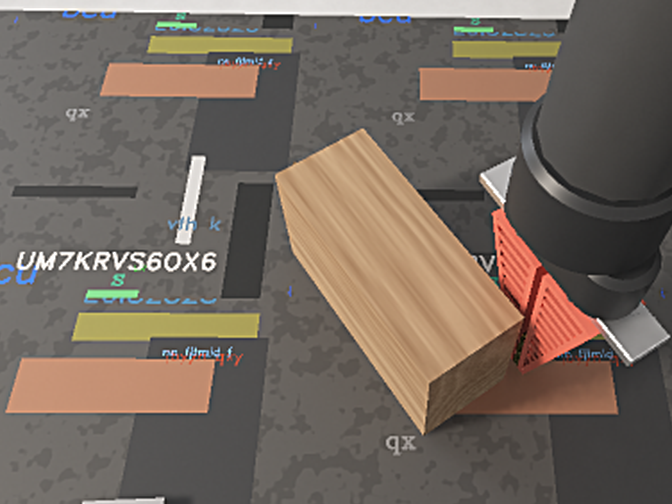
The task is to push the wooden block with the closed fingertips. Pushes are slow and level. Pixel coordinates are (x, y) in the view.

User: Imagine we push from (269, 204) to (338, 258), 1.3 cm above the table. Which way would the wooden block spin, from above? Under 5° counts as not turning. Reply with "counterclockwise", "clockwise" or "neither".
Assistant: neither
